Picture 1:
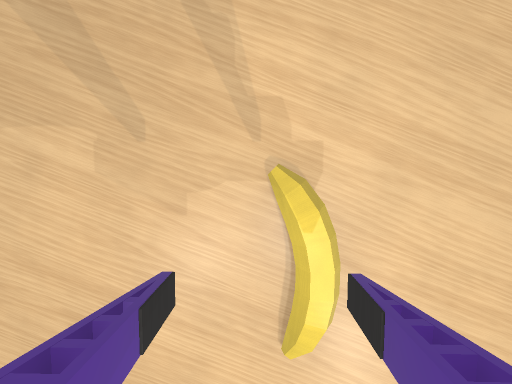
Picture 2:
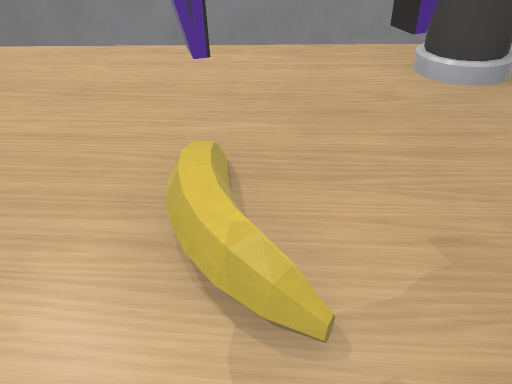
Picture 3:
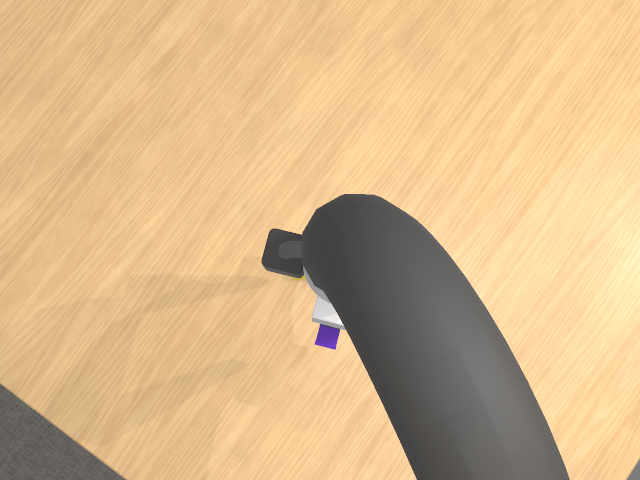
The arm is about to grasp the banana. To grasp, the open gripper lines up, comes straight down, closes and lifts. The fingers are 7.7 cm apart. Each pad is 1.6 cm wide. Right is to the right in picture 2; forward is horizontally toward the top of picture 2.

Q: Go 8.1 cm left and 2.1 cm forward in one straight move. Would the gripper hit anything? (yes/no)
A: no
